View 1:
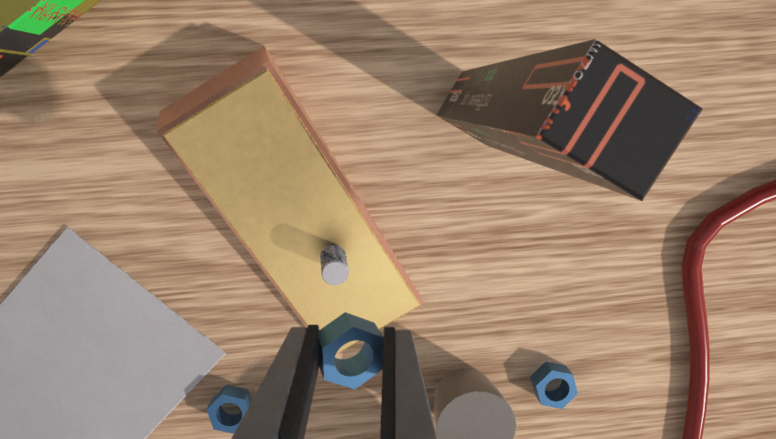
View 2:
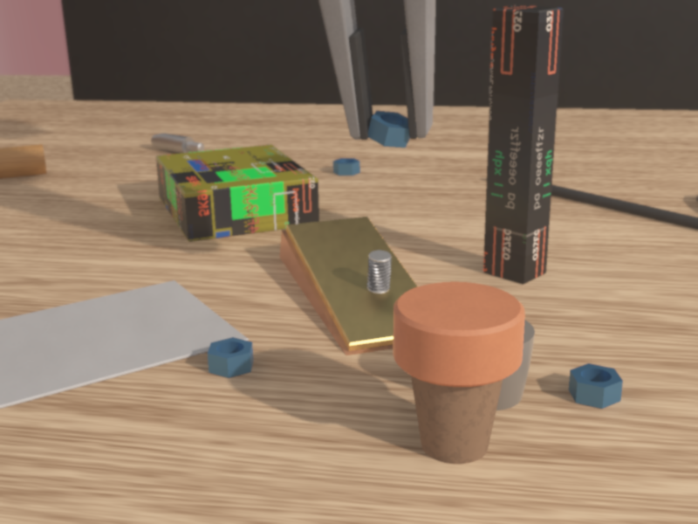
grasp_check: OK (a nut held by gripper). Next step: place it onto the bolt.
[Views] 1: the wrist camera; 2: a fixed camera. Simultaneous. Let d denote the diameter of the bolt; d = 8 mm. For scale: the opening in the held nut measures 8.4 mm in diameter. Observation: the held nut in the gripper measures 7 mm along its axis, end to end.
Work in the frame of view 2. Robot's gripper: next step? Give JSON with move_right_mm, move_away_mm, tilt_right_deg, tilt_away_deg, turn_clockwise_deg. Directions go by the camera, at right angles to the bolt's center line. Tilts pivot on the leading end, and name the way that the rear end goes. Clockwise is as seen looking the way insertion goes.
{"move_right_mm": -0.8, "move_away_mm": -2.7, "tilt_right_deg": -10, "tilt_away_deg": 1, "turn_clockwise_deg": 0}

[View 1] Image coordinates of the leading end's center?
(345, 342)

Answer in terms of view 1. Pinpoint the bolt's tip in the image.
(335, 273)

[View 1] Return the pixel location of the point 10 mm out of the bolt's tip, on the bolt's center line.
(337, 289)

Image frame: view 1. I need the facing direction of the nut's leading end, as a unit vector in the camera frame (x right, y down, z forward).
[-0.31, -0.31, 0.90]

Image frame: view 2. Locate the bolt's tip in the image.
(380, 255)

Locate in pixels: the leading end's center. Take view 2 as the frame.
(388, 138)

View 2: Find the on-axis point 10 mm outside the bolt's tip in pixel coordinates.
(381, 229)

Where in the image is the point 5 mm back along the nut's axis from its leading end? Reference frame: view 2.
(391, 124)

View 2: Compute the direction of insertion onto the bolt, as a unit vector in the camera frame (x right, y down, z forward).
[-0.03, 0.88, 0.48]

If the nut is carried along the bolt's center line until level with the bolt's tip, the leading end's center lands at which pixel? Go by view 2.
(382, 251)

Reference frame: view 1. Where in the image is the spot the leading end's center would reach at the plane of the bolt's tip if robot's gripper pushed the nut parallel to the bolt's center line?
(336, 264)

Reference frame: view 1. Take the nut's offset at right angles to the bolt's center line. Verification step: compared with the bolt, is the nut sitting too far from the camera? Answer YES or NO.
NO

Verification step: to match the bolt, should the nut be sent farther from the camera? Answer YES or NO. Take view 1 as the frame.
YES

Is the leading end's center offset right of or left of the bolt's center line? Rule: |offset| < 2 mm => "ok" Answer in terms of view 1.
ok

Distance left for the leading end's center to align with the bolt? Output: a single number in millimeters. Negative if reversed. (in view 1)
+1
